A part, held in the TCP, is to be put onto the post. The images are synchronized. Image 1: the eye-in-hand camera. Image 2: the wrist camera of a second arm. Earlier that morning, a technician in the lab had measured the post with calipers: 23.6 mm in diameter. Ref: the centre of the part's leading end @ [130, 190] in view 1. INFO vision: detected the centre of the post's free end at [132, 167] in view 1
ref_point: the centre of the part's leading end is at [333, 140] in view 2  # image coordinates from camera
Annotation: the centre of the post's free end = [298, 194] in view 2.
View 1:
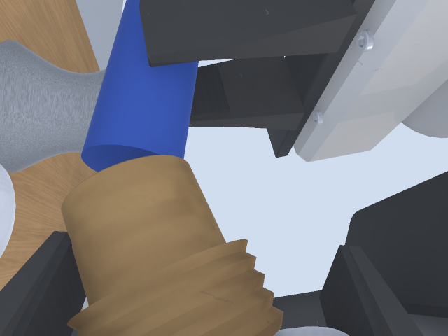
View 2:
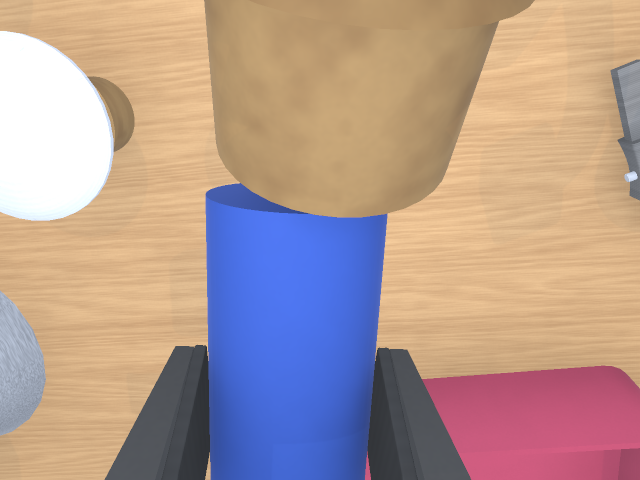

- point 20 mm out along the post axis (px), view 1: [114, 251]
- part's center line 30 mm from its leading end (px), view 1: [182, 326]
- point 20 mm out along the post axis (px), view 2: [303, 29]
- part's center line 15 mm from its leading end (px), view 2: [349, 15]
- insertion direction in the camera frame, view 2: [-0.05, 0.96, 0.26]
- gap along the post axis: 7.2 mm
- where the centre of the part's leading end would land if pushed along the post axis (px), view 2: [330, 198]
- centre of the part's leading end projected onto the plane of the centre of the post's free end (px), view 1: [136, 161]
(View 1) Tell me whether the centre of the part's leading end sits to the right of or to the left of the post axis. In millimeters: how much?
right, 0.6 mm
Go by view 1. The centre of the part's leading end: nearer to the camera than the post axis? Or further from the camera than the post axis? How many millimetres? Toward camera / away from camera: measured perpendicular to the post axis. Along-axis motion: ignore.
nearer, 4.4 mm
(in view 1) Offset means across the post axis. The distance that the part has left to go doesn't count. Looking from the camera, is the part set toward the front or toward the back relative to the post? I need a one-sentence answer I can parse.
It is set toward the front.
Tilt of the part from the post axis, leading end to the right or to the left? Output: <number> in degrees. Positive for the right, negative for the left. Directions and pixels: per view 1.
-29
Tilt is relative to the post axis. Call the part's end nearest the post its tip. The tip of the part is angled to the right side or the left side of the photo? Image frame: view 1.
It is angled to the left side.
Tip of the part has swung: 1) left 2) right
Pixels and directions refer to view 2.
1
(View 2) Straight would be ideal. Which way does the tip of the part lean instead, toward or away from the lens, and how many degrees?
Away from the lens, 31°
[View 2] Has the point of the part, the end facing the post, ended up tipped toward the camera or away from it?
Away from it
